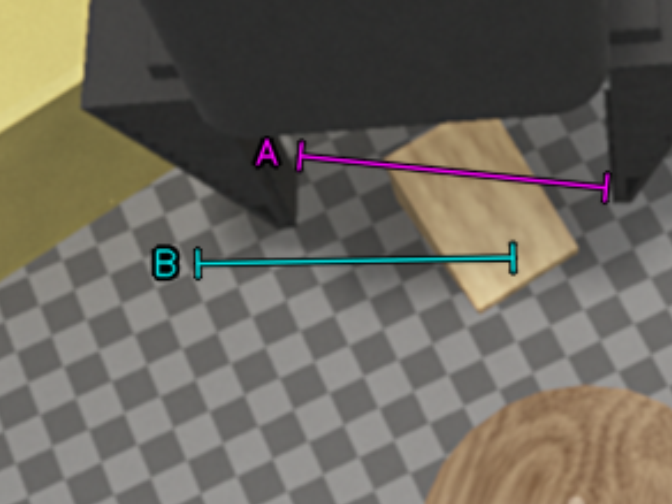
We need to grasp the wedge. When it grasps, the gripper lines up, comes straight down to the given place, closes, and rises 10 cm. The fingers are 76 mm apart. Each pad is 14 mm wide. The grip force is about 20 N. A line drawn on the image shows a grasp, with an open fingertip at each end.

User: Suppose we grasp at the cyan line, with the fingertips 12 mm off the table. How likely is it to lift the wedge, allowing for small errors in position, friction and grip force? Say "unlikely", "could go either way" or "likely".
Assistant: unlikely
